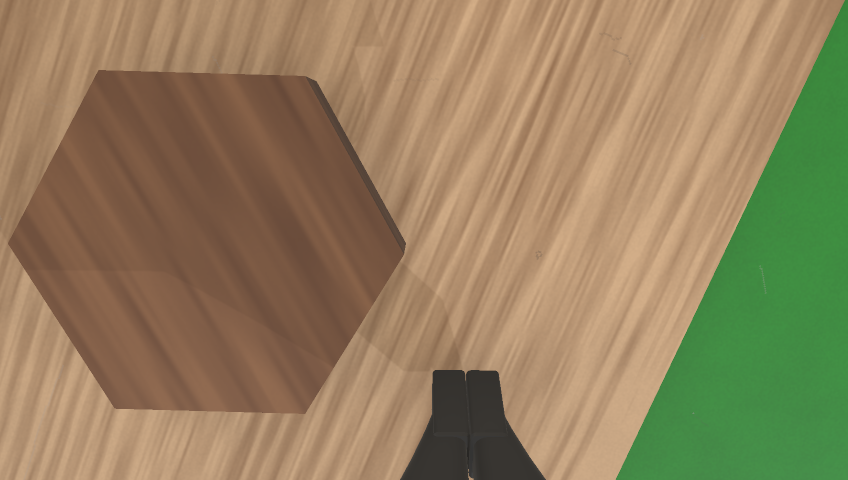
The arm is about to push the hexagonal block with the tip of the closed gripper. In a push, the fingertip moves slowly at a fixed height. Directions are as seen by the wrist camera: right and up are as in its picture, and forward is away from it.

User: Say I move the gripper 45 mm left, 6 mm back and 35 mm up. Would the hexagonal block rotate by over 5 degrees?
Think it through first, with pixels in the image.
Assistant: The push goes from [464, 391] to [270, 242].
In the image, it goes mostly left.
The center of mass is at [216, 243].
The push's line passes above the center of mass.
Pushing left, above the center of mass, turns it counterclockwise.
Answer: Yes.
